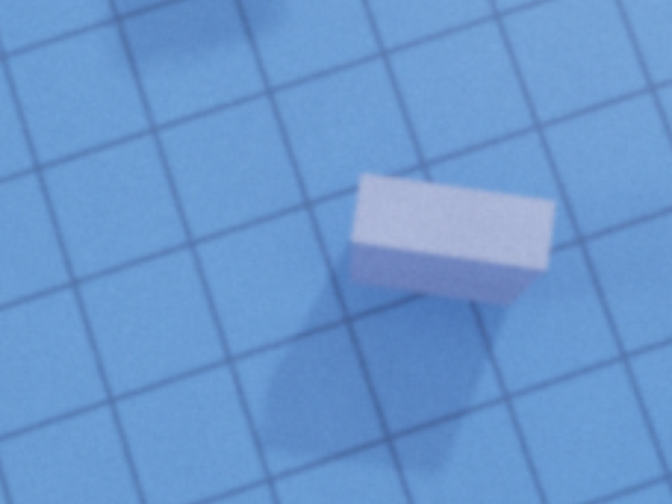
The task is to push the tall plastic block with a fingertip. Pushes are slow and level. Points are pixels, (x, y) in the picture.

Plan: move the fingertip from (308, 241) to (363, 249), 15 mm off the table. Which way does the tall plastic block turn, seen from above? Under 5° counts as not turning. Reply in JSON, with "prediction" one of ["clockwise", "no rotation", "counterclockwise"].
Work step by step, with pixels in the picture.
In the picture, it goes mostly right.
The center of mass is at (442, 245). Projected to the push's height, it's at (436, 260).
The push's line passes through the center of mass.
Pushing right, through the center of mass, slides it with almost no turn.
Answer: {"prediction": "no rotation"}
